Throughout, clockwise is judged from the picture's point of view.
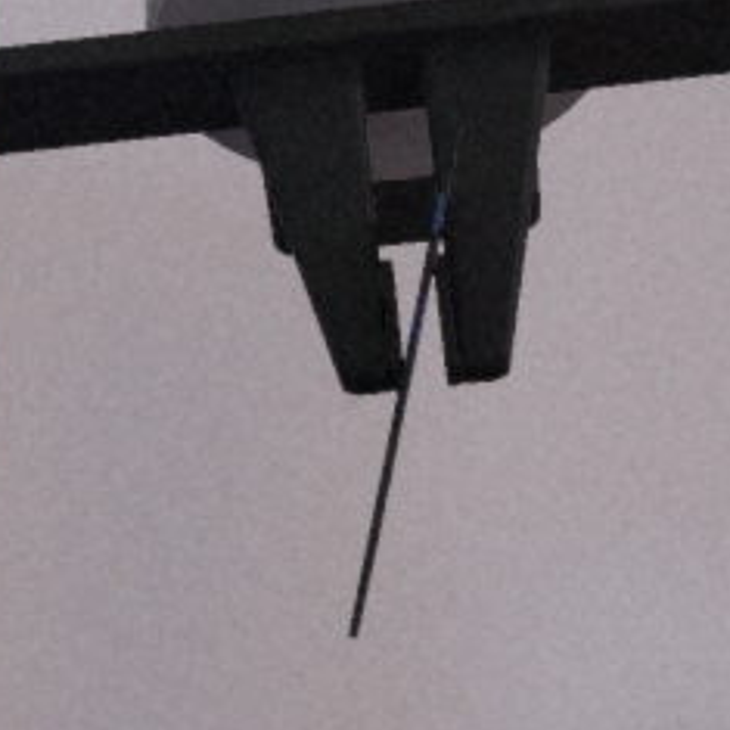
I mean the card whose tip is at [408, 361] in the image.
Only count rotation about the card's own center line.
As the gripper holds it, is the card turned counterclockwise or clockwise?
Clockwise

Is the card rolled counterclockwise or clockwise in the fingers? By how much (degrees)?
Clockwise, 18 degrees
